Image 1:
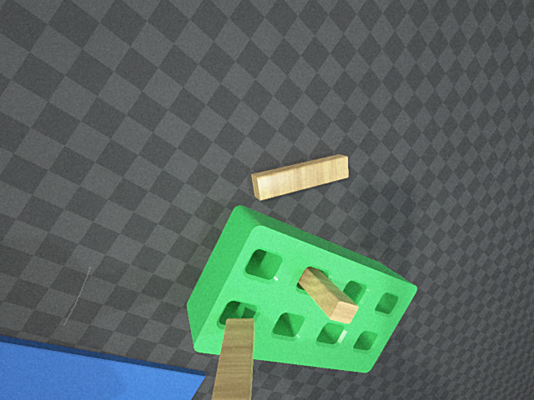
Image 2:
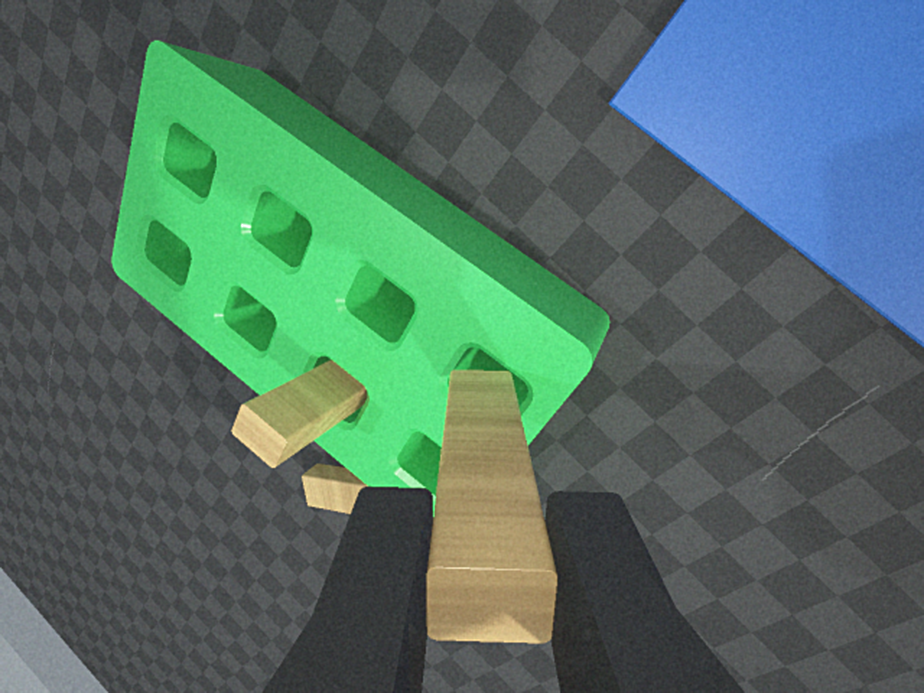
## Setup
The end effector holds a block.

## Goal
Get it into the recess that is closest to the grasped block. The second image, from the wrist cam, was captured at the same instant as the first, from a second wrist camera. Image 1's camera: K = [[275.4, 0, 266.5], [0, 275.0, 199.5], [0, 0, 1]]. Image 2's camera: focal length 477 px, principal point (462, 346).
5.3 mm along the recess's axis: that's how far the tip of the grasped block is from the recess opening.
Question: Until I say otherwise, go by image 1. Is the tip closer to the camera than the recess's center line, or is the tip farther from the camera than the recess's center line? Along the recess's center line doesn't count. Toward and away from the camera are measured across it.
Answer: farther
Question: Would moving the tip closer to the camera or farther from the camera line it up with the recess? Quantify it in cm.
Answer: 0.15 cm closer
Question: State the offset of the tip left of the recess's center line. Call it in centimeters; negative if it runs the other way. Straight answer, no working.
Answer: 0.14
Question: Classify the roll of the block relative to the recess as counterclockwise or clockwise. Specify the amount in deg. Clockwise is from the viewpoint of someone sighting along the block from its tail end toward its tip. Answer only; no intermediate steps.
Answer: 30.2° counterclockwise
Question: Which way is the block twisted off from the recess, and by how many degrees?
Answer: Counterclockwise, 30.2°
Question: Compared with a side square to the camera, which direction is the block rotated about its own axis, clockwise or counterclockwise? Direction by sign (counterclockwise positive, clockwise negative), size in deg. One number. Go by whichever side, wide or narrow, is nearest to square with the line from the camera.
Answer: 8.2
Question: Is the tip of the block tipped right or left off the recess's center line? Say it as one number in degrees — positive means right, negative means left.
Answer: 21.1
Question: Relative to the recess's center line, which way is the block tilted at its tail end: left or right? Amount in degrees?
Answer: 21.1° left
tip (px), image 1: (240, 326)
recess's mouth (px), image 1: (239, 316)
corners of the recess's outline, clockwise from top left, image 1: (230, 301), (260, 308), (248, 331), (217, 325)
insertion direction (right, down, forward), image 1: [-0.37, -0.28, 0.89]
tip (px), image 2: (480, 391)
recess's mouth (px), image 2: (484, 389)
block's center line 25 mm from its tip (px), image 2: (482, 443)
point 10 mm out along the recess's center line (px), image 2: (469, 405)
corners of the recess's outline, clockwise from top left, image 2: (468, 343), (531, 391), (499, 433), (440, 387)
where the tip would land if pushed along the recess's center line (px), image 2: (487, 383)
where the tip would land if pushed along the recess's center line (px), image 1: (237, 319)
